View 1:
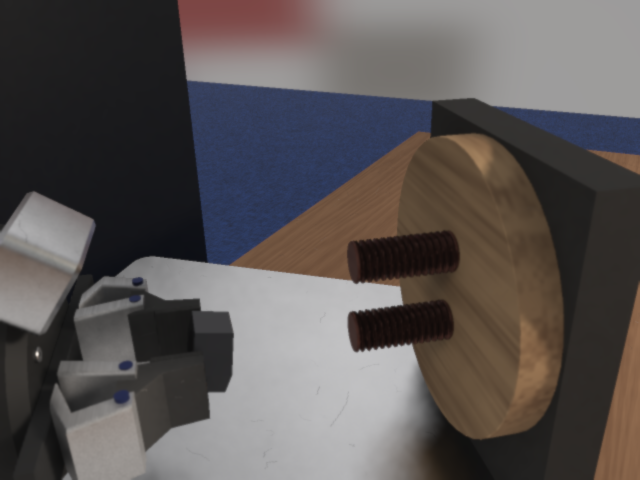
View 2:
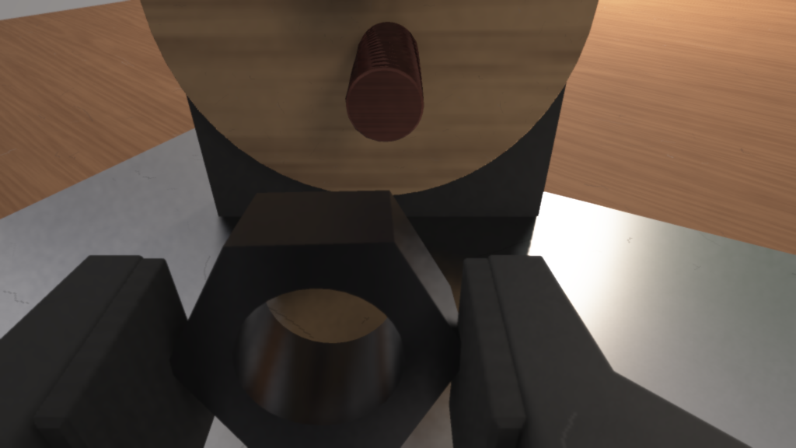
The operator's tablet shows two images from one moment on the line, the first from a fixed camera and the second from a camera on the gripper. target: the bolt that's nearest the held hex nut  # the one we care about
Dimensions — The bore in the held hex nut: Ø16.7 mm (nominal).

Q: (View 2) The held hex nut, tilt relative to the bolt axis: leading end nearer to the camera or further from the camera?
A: Further

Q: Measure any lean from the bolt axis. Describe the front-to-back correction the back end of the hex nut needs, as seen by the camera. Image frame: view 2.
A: Leaning away from the camera

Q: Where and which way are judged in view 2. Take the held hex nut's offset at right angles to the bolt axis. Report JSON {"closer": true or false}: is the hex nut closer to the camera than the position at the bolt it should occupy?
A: {"closer": false}

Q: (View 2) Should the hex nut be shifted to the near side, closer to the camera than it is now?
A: Yes

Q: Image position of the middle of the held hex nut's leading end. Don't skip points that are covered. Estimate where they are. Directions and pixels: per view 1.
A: (227, 351)

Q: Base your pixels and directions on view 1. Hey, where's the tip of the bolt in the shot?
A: (352, 332)

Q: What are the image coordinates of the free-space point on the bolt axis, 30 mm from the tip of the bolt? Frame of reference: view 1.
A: (272, 343)

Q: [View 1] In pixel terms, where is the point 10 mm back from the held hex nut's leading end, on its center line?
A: (200, 351)

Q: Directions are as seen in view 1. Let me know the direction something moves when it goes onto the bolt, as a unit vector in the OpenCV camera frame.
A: [0.98, -0.11, 0.18]

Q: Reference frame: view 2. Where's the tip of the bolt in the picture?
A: (384, 107)

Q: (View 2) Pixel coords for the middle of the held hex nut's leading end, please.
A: (330, 288)

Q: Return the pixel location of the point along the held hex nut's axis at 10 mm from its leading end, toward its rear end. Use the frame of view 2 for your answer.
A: (323, 338)

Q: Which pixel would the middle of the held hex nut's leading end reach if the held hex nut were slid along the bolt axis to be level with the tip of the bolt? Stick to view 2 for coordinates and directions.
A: (357, 130)

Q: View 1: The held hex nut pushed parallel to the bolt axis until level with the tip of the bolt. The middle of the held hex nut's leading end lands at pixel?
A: (348, 334)

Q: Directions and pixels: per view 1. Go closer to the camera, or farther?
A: Closer.
